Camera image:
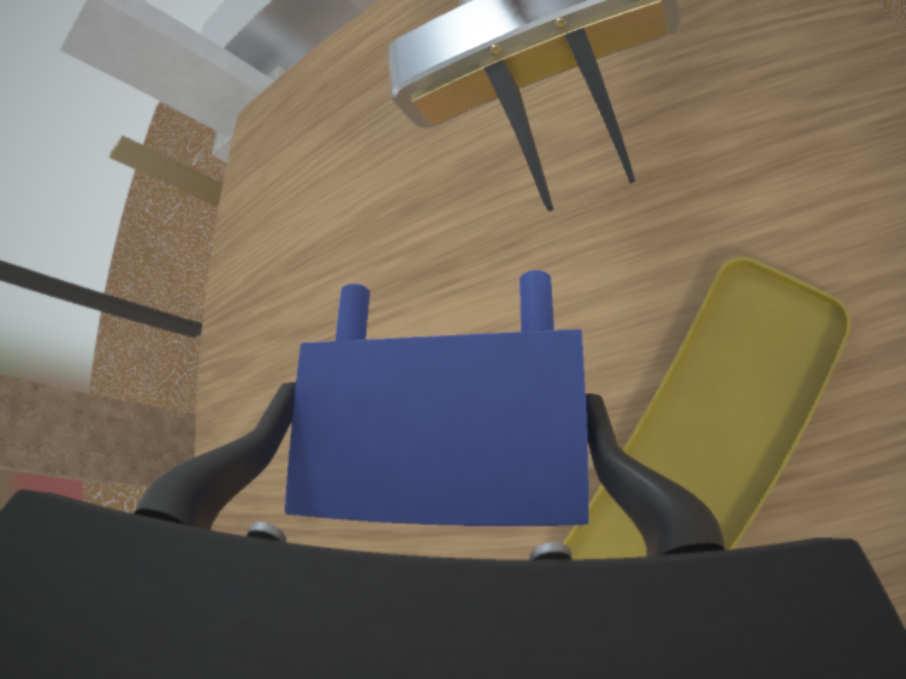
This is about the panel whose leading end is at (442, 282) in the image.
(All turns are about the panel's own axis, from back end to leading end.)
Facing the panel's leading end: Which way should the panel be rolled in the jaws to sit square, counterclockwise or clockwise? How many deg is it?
10° counterclockwise
